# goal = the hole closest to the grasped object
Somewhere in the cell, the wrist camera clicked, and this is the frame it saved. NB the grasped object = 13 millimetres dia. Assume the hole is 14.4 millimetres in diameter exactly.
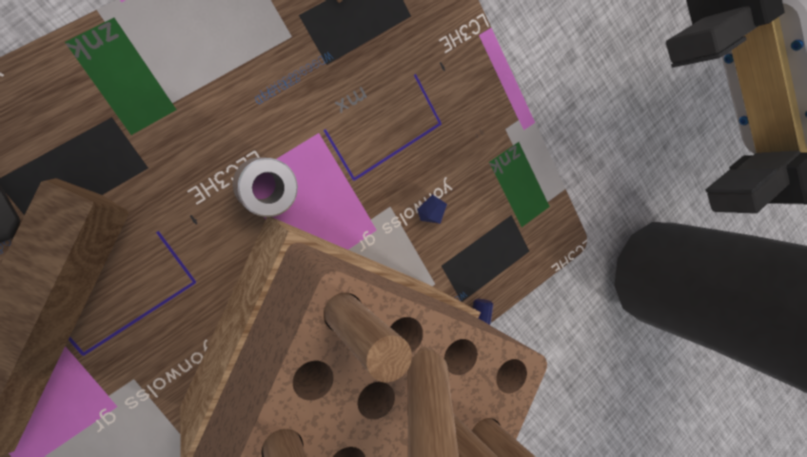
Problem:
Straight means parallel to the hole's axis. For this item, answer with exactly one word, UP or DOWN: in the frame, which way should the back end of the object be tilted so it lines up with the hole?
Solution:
UP
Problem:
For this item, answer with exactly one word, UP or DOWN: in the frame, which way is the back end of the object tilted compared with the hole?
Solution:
DOWN
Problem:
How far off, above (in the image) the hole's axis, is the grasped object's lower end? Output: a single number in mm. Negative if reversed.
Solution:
-1
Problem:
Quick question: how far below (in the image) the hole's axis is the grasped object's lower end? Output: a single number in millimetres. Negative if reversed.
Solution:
1
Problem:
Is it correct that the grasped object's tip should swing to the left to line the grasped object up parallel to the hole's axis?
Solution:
Yes
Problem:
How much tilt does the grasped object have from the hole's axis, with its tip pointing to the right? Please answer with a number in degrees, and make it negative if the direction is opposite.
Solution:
20.8
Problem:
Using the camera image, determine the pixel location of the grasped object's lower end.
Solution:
(426, 355)
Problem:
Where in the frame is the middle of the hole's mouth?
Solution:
(405, 336)
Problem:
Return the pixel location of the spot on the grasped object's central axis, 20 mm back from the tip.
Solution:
(429, 393)
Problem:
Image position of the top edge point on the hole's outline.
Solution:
(405, 316)
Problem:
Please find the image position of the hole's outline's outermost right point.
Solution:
(423, 333)
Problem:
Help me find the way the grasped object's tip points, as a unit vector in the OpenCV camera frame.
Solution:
[0.00, -0.35, 0.94]
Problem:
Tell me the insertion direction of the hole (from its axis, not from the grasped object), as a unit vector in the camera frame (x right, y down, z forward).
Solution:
[-0.36, -0.13, 0.92]
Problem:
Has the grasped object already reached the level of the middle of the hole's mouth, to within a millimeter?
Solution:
No
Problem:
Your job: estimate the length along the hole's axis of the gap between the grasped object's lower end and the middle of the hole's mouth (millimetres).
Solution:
19
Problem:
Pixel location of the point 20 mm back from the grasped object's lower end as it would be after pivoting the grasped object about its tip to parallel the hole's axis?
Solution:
(453, 378)
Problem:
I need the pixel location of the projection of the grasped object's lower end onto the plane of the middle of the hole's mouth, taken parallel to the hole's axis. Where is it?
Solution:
(405, 337)
